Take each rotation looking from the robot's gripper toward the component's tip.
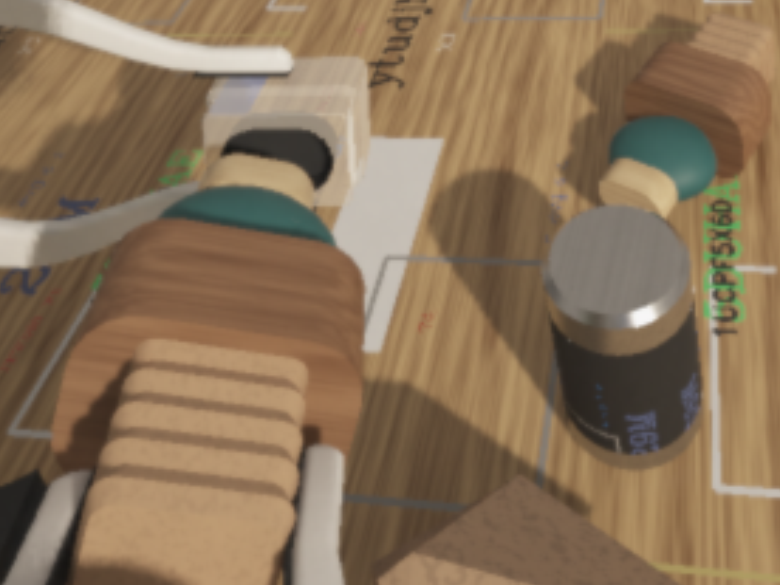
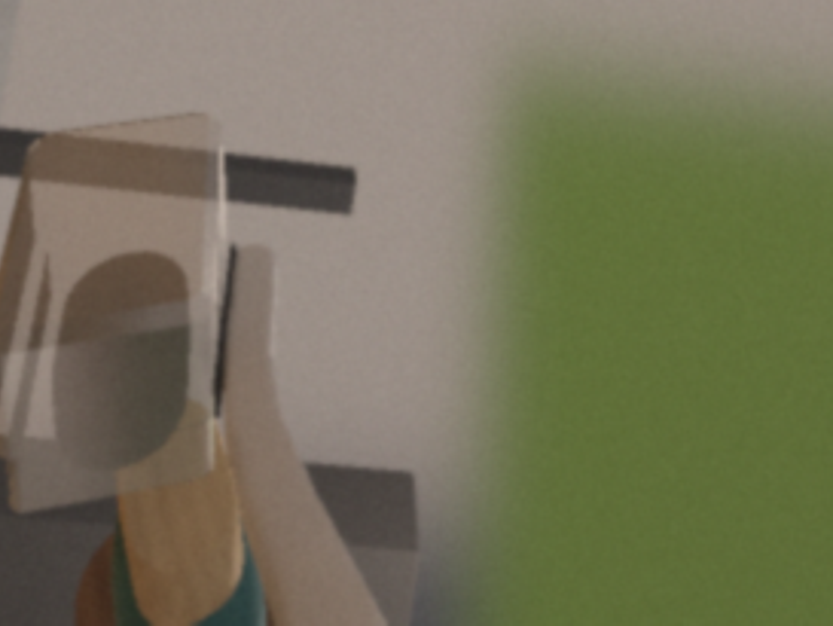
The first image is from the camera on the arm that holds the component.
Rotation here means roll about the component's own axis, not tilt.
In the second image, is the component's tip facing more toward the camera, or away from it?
Toward
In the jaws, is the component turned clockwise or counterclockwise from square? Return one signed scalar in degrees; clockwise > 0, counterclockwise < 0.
16
